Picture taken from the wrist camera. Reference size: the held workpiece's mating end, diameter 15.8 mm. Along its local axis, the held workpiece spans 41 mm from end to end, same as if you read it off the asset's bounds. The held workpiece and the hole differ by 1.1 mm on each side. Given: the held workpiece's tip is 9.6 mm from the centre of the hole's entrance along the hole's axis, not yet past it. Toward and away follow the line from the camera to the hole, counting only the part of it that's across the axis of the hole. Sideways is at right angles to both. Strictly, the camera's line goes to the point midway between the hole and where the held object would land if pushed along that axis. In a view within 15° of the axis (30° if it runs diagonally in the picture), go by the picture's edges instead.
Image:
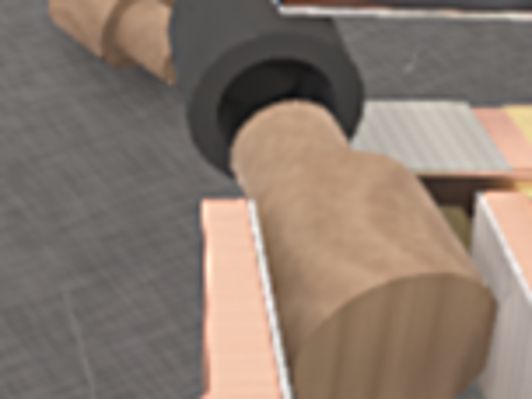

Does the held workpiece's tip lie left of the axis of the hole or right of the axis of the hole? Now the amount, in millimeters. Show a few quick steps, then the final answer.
Tip at (283, 145), hole at (276, 110)
Gap along the axis ≈ 9.6 mm
Pushed straight in, it lands at (271, 111)
Its miss has a component of 5.3 px left
Scale that way ≈ 6.82 px/mm
Offset = 5.3 / 6.82 = 0.8 mm
Final answer: left, 0.8 mm
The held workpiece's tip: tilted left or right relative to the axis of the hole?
left
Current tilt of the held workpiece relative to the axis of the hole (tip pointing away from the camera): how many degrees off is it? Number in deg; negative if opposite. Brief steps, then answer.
If it were straight, the held workpiece would be seen about 34° from end-on
It's seen about 43° from end-on
Its tail end leans 43 - 34 = 9° away from the camera, so its tip points towards the camera
Final answer: -9
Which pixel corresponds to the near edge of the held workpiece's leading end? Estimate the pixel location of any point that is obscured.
(270, 107)
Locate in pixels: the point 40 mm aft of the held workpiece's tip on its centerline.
(396, 350)
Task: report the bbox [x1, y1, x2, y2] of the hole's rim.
[217, 57, 336, 162]
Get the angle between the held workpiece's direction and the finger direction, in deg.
16 degrees
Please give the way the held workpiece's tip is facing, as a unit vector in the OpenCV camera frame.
[-0.22, -0.58, 0.78]
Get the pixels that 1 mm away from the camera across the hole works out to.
5.7
